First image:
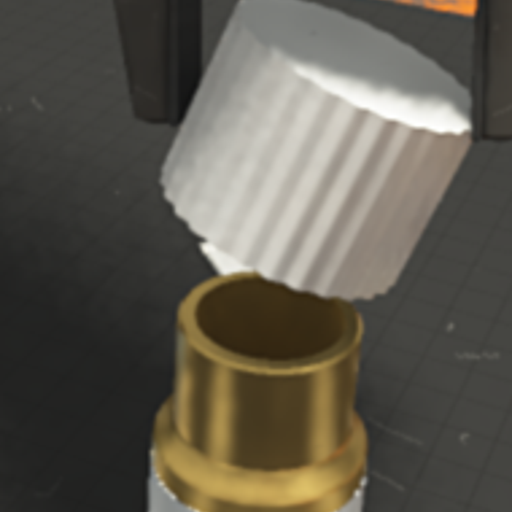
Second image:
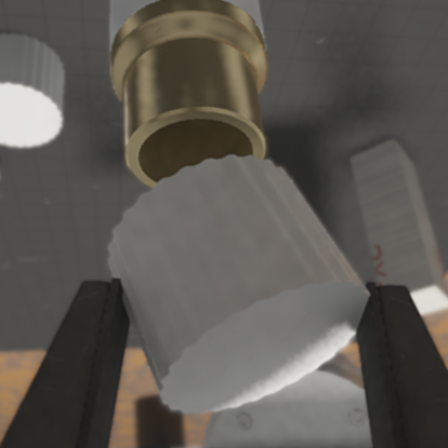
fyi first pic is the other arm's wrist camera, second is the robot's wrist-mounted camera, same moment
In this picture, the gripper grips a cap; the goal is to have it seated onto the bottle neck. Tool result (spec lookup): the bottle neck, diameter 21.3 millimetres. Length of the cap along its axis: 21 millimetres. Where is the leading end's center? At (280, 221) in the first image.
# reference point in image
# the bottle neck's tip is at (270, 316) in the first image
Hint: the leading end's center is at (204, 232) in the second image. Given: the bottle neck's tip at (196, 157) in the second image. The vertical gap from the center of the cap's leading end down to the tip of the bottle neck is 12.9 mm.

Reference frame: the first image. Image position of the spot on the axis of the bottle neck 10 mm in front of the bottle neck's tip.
(276, 241)

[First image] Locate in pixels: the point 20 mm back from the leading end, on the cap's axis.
(357, 65)

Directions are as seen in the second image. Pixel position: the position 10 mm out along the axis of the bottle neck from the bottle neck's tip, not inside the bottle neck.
(200, 213)

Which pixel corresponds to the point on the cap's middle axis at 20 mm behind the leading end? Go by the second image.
(265, 349)

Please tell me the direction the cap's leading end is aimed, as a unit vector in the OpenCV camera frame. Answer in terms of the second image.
[-0.38, -0.75, 0.54]

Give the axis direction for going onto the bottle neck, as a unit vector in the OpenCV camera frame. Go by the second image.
[-0.07, -0.89, 0.45]

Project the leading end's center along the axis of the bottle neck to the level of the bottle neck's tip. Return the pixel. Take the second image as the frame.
(198, 159)

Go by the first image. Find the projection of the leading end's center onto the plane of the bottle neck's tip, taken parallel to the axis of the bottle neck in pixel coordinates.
(271, 319)

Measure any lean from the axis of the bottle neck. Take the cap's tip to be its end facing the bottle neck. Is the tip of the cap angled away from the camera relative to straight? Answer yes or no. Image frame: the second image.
yes

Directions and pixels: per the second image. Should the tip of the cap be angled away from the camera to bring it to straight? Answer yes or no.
no

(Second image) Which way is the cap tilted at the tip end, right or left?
Left

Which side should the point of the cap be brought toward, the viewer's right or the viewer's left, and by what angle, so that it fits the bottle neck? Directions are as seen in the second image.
The viewer's right, 19°

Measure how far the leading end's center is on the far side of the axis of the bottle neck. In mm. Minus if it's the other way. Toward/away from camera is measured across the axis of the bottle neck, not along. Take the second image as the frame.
0.5

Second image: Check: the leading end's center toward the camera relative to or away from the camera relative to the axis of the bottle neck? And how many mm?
Away, 0.5 mm
